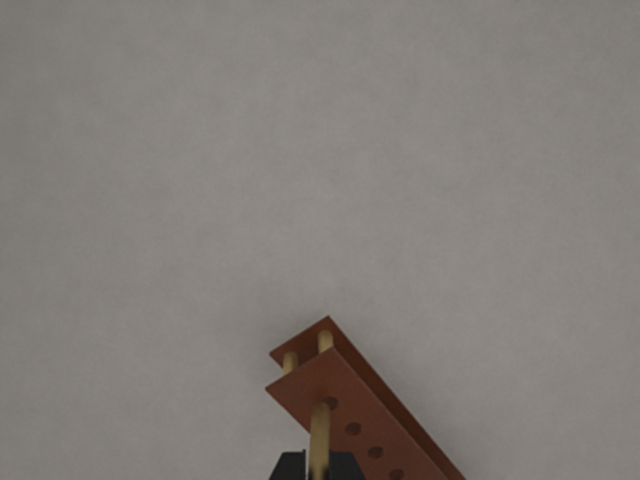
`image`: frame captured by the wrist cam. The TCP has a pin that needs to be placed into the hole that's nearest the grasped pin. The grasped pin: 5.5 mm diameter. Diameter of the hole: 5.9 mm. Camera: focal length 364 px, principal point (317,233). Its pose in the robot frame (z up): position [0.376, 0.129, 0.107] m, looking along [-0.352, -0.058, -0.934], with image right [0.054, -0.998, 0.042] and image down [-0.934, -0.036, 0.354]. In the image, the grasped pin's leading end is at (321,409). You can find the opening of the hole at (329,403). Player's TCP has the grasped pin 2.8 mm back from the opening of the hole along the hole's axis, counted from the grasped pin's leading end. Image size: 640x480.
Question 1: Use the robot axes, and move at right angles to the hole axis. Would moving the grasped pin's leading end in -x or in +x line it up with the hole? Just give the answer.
-x
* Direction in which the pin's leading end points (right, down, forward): [0.04, -0.35, 0.94]
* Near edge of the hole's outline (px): (329,396)
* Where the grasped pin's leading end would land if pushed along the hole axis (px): (320,402)
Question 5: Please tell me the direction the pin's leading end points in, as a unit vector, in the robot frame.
[0.00, -0.09, -1.00]
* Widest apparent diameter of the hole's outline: 19 px
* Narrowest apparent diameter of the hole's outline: 14 px
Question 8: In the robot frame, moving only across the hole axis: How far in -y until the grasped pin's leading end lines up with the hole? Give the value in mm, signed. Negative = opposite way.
+3
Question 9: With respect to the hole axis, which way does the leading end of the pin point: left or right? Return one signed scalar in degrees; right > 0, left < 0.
+4.9
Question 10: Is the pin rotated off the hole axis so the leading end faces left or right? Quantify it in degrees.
Right, 4.9 degrees
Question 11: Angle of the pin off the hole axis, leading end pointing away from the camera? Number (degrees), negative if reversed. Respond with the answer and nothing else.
+0.5
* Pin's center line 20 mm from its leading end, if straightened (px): (325,471)
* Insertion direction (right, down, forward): [-0.04, -0.35, 0.93]
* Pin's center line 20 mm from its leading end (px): (318,471)
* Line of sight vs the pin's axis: 46.4 degrees
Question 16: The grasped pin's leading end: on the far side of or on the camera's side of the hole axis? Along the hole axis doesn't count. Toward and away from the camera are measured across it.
Camera's side
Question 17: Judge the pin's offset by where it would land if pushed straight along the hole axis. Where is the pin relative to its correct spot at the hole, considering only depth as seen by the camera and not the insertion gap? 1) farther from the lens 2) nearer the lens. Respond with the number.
2
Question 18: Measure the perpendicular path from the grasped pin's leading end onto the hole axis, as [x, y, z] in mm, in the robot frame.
[-0.7, -2.9, 0.0]
